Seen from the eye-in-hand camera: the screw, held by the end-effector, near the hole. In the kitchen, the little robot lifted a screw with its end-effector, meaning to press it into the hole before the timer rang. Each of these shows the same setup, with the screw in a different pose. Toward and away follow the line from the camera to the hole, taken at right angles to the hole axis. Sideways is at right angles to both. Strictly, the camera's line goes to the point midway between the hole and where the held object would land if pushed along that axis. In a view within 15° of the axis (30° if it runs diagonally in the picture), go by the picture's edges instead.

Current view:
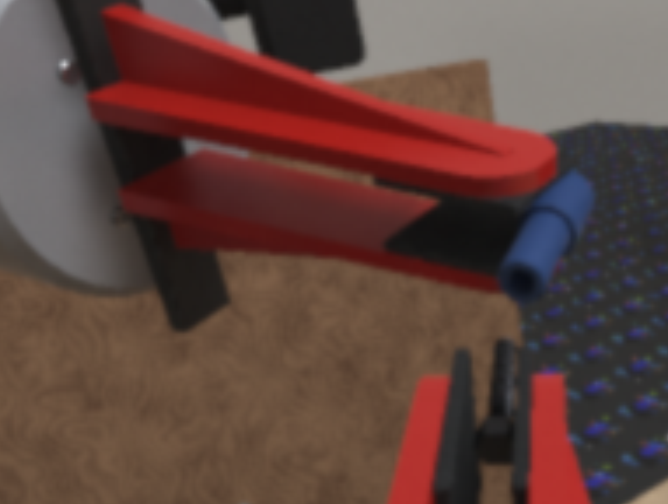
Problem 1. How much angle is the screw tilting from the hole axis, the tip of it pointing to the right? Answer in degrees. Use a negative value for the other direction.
-10

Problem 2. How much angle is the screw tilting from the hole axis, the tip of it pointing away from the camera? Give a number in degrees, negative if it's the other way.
11

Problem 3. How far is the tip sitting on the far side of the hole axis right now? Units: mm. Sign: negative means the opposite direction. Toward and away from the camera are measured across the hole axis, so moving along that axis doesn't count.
3

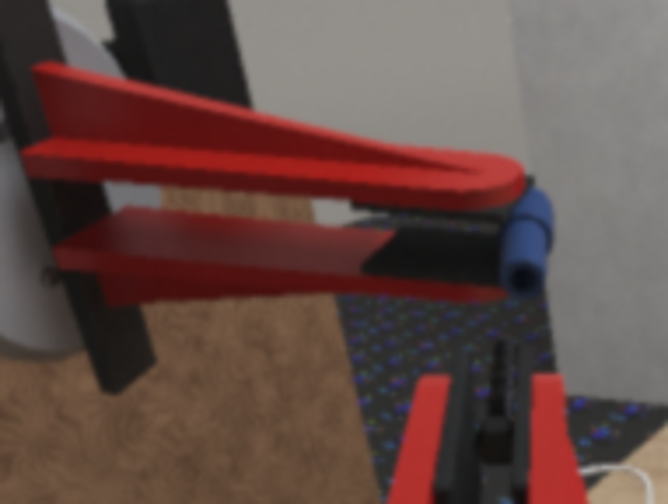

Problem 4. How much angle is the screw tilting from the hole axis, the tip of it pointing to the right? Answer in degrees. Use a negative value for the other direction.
0

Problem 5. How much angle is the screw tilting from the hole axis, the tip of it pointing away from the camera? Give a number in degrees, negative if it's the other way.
0

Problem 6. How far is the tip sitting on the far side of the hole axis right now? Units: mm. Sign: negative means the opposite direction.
0

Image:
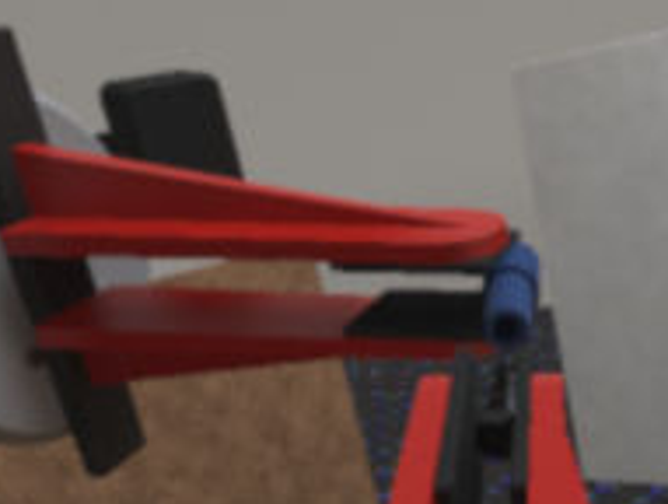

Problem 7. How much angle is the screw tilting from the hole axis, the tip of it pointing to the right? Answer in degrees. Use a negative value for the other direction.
1

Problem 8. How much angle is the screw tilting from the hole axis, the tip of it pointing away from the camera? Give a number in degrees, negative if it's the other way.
6

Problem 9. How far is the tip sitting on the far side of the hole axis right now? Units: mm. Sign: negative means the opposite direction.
1
